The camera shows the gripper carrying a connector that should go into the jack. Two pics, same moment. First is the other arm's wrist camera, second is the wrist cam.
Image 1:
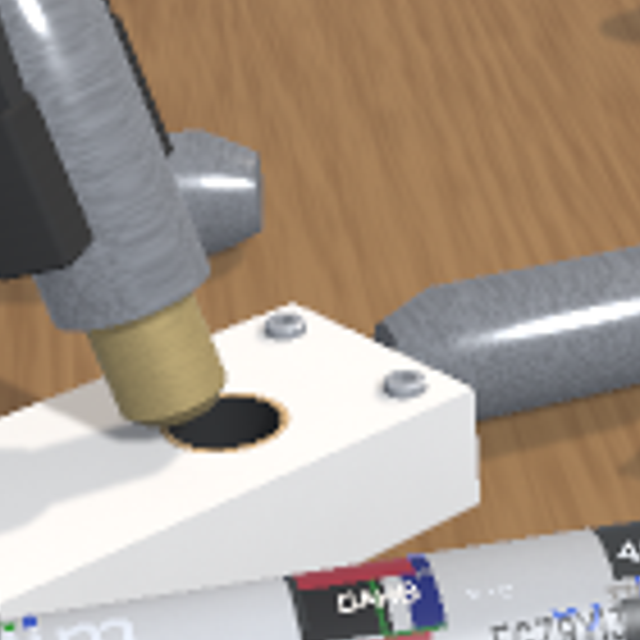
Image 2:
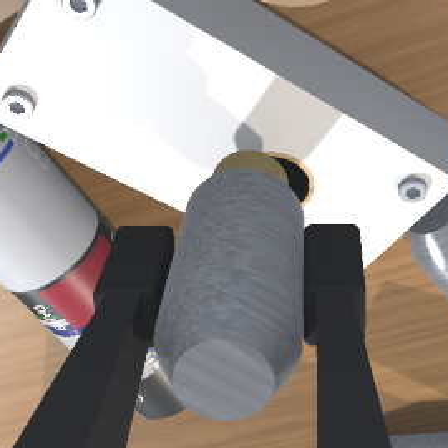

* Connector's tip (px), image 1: (180, 409)
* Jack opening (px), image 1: (225, 422)
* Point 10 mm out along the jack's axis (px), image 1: (215, 341)
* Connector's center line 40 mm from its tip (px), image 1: (34, 64)
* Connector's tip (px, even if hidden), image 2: (250, 180)
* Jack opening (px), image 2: (271, 185)
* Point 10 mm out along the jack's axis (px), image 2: (268, 228)
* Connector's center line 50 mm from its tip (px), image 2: (224, 378)
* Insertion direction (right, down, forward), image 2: [0.00, -0.71, 0.71]
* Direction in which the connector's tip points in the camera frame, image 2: [-0.02, -0.49, 0.87]
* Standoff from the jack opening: 3.1 mm
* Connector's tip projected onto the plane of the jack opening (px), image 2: (251, 167)
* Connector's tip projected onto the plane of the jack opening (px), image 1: (183, 433)
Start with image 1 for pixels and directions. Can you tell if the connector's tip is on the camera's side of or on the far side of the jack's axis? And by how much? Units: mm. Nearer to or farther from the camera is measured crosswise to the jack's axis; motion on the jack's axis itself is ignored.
Camera's side, 1.5 mm
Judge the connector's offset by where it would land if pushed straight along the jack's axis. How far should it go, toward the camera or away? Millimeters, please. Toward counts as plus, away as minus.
-1.5 mm
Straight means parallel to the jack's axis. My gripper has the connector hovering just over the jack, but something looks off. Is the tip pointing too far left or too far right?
Too far right.
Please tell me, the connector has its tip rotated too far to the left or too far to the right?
Too far to the right.
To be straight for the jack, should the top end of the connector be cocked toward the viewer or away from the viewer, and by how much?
Toward the viewer, 7°
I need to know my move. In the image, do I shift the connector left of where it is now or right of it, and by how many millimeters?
Right of it, 4.6 mm
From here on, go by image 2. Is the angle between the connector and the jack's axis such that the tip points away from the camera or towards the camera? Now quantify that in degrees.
Away, 16°
